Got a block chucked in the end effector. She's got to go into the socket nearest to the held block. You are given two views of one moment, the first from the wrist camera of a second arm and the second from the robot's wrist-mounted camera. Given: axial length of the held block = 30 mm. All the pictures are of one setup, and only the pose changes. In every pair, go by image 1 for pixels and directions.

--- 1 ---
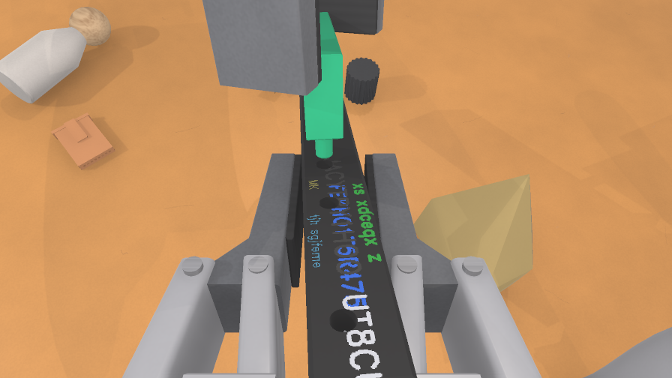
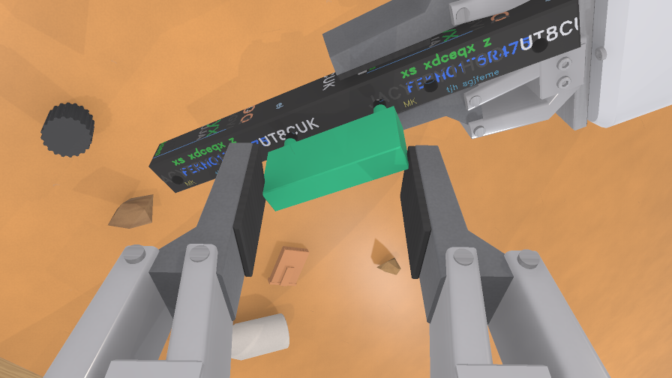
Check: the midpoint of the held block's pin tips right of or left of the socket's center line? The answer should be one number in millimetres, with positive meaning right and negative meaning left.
0
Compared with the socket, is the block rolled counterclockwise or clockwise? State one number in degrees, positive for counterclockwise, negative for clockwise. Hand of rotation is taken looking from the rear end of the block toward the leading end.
0
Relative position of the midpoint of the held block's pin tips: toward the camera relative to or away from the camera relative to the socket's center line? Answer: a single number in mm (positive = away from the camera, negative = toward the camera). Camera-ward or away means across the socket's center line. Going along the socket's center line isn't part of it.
0
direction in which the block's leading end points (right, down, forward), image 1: [0.01, 0.83, 0.56]
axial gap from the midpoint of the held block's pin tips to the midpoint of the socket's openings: 3 mm

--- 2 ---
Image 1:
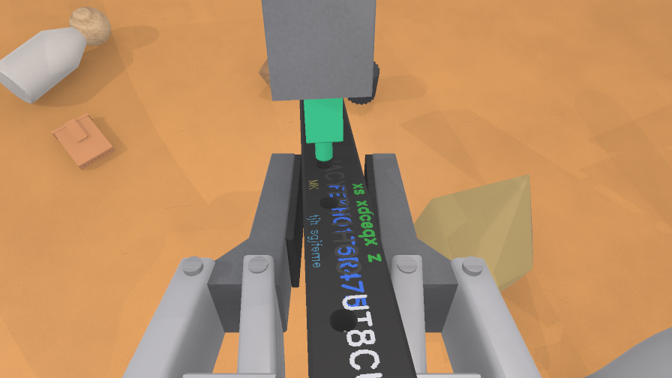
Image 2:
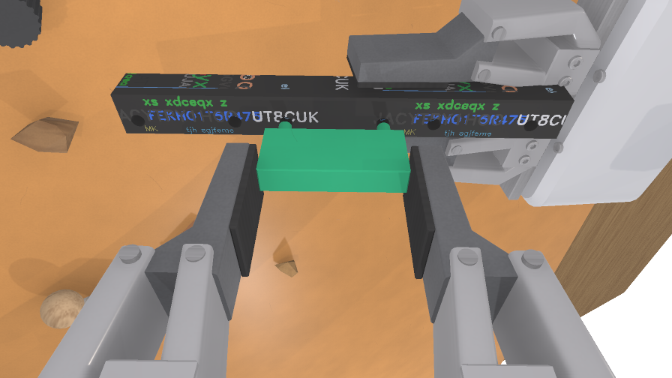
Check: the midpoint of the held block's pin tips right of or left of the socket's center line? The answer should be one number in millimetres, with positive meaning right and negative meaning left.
0
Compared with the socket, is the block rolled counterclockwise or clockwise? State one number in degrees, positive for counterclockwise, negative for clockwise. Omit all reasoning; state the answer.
0
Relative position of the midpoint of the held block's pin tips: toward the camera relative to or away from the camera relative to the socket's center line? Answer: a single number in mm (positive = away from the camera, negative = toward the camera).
0
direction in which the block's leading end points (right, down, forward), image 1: [0.01, 0.83, 0.55]
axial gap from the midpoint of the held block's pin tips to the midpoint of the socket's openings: 2 mm

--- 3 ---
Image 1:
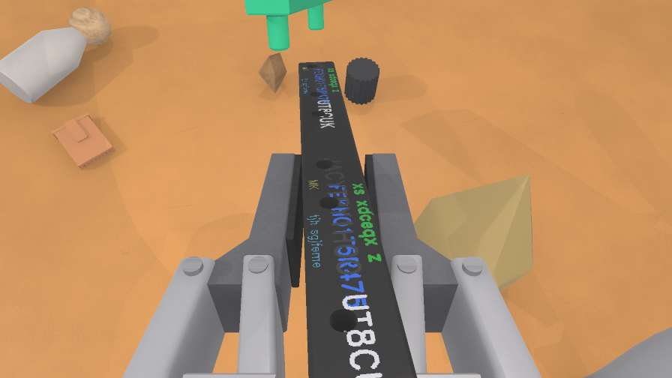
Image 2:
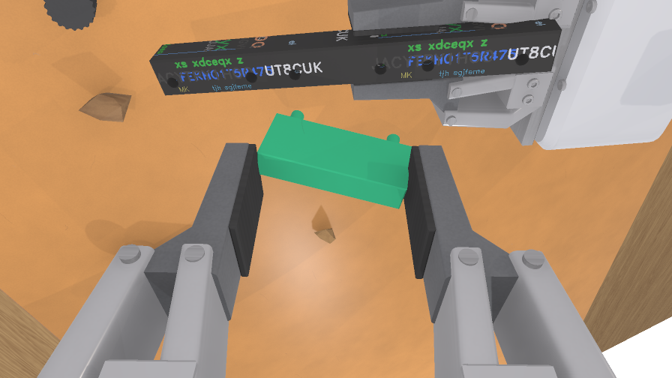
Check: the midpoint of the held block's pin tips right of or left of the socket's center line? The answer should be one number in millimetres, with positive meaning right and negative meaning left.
-5
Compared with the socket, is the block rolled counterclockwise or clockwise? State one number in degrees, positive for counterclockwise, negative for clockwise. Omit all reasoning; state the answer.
-16
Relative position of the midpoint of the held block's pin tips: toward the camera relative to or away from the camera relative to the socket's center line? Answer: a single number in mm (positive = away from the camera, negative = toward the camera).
-5
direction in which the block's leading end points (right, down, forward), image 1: [0.02, 0.89, 0.46]
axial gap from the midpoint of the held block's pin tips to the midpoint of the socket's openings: 32 mm

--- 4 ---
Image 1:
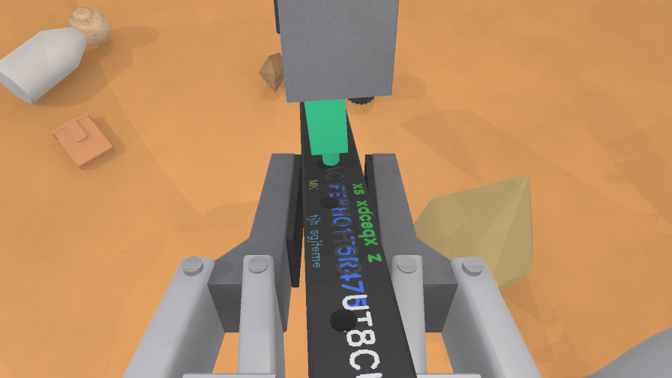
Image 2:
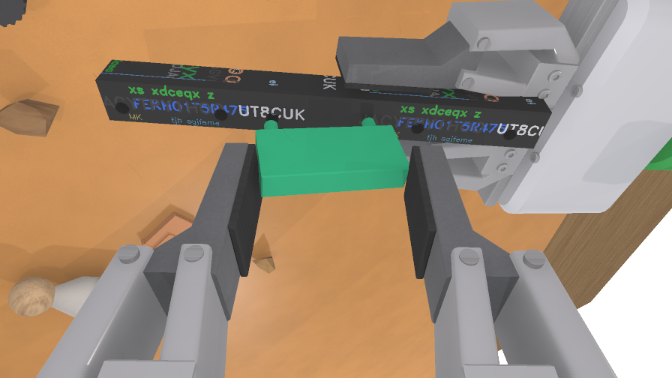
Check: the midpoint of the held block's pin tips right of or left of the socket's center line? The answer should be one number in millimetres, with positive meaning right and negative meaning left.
3
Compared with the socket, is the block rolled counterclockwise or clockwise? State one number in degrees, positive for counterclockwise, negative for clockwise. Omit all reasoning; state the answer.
-3
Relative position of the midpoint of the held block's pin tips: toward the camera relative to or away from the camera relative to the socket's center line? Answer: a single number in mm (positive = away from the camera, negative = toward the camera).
0
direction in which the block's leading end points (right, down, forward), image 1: [0.06, 0.69, 0.73]
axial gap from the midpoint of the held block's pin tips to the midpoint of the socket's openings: 5 mm

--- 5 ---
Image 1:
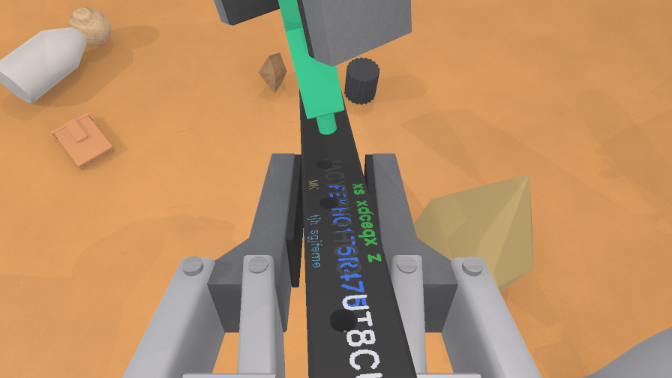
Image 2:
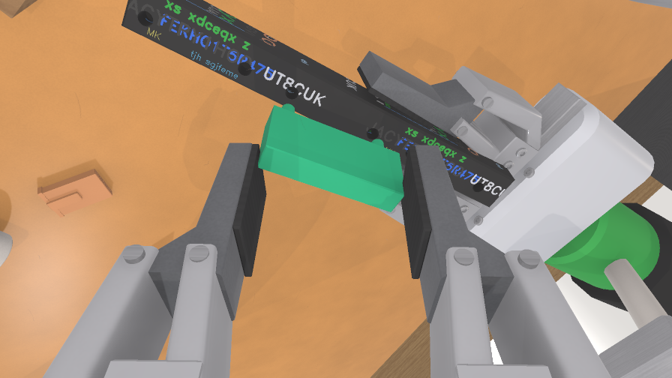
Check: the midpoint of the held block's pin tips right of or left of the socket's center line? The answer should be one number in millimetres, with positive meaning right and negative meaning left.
0
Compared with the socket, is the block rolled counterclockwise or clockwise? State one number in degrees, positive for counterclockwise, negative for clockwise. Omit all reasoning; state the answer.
4
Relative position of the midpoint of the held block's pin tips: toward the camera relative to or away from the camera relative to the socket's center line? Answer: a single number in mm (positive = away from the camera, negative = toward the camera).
0
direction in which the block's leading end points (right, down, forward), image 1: [0.18, 0.78, 0.60]
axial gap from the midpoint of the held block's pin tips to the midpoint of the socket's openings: 11 mm

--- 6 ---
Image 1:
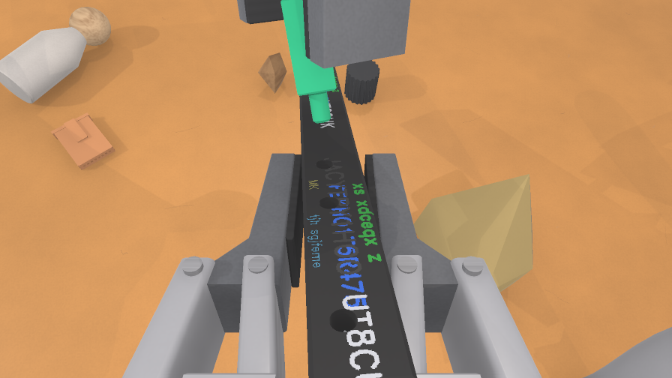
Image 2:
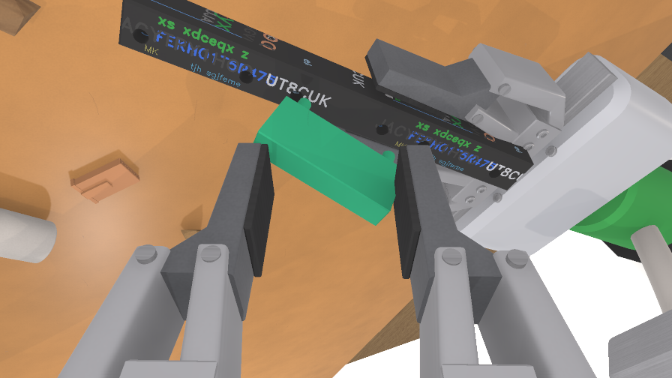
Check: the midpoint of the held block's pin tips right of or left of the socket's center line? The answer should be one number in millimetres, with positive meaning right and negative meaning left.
1
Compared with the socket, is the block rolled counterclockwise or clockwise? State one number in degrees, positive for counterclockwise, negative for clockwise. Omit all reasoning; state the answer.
-1
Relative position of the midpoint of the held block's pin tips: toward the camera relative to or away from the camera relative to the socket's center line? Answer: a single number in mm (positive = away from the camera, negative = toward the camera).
-3
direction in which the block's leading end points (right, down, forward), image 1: [0.16, 0.94, 0.29]
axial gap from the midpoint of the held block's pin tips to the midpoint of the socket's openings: 9 mm
